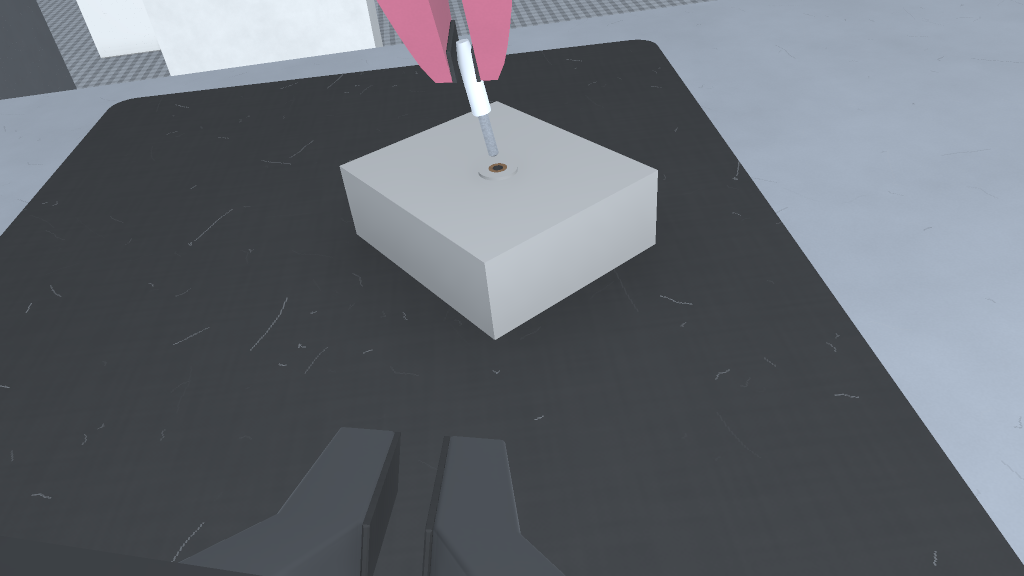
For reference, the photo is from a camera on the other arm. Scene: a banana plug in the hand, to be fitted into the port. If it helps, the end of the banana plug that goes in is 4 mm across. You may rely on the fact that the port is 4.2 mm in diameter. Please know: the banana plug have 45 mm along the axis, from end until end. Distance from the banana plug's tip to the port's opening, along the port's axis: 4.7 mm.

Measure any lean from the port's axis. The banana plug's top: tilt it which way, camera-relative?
Toward the camera.
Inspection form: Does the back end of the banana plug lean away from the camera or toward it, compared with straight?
The back end leans 3° away from the camera.
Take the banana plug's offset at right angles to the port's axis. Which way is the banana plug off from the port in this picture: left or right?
left
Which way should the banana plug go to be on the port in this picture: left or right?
right
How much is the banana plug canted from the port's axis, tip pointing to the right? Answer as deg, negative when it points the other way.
9
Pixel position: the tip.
(494, 154)
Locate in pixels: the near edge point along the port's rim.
(498, 170)
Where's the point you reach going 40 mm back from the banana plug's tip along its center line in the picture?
(466, 55)
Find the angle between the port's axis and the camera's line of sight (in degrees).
62°
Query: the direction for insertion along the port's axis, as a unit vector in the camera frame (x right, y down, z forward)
[0.09, 0.79, 0.60]
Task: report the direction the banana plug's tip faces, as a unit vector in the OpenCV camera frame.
[0.24, 0.80, 0.56]
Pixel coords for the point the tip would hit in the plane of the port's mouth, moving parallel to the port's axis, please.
(495, 165)
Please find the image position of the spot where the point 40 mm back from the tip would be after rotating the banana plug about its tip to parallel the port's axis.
(482, 54)
